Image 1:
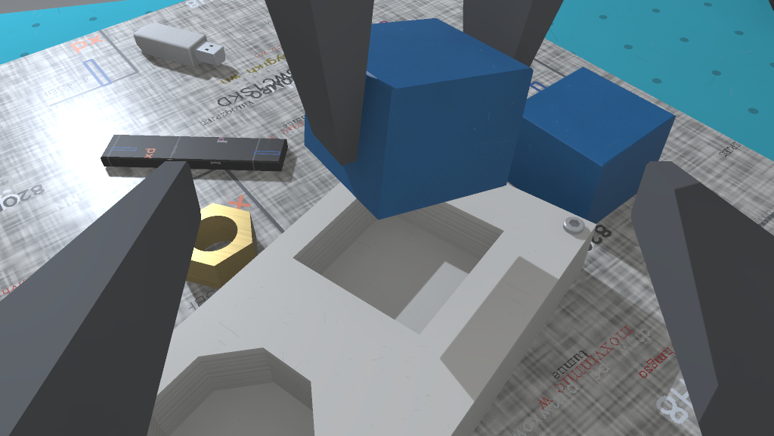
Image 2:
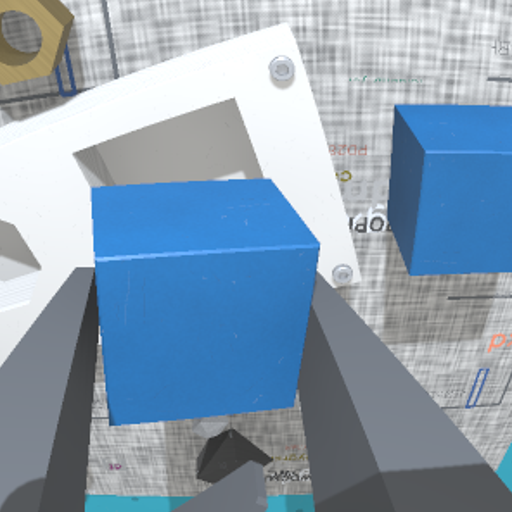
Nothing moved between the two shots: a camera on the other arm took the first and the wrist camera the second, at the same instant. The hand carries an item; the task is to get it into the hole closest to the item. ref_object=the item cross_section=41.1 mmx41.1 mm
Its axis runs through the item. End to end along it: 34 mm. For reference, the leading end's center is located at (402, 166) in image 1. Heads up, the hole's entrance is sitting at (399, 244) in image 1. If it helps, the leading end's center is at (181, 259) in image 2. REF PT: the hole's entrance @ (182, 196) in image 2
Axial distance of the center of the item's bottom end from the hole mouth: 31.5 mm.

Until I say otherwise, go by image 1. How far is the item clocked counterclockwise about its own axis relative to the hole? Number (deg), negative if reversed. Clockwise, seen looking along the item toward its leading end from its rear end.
-22
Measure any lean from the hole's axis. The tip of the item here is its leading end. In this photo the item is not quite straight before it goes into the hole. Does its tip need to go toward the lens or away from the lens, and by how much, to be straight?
Away from the lens, 13°
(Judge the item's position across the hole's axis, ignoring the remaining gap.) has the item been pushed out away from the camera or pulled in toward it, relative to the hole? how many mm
pushed out away from the camera, 1.5 mm
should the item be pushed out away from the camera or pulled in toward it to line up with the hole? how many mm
pulled in toward the camera, 1.5 mm
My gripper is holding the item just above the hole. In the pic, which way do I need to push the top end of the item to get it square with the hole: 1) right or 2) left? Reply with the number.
2
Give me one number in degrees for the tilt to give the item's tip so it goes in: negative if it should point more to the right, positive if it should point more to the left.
-7°
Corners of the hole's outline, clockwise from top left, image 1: (292, 257), (384, 172), (504, 230), (419, 334)
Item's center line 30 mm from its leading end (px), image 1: (415, 62)
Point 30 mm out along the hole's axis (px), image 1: (399, 173)
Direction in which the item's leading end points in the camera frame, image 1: [-0.10, 0.82, 0.56]
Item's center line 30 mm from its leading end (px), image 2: (204, 332)
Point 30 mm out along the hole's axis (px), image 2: (174, 258)
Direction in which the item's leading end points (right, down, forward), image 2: [-0.13, -0.57, 0.81]
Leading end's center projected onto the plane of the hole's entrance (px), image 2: (188, 194)
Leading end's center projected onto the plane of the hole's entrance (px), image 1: (403, 240)
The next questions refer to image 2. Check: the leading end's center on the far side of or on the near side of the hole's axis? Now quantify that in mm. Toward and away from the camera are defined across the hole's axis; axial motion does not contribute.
Near side, 0.8 mm
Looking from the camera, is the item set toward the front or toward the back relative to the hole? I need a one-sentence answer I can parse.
It is set toward the front.
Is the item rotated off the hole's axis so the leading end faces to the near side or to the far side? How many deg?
Far side, 8°
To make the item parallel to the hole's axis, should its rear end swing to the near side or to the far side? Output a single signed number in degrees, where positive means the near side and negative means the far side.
-8
